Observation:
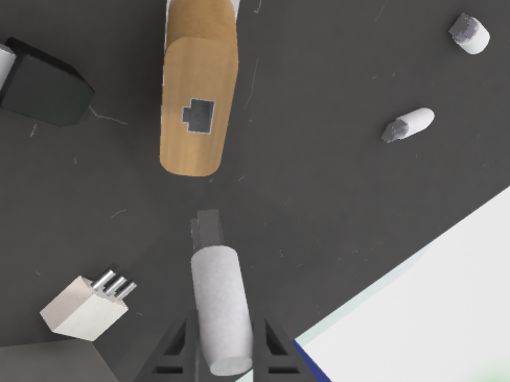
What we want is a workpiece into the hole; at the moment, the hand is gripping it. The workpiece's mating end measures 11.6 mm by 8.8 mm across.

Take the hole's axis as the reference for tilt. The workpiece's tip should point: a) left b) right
b

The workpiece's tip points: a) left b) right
a

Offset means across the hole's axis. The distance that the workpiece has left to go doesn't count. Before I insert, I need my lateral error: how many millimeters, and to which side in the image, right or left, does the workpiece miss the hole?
2 mm, right

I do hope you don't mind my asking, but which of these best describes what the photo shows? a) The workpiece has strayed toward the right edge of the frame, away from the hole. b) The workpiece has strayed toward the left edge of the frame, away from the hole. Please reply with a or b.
a

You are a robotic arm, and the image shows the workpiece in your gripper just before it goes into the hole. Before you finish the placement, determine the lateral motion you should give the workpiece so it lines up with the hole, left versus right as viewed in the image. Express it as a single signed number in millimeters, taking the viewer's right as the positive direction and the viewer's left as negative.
-2 mm

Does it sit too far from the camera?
Yes.

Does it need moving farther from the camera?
No.

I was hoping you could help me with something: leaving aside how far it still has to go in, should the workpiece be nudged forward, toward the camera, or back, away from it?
forward

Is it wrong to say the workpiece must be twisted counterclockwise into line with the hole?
Yes
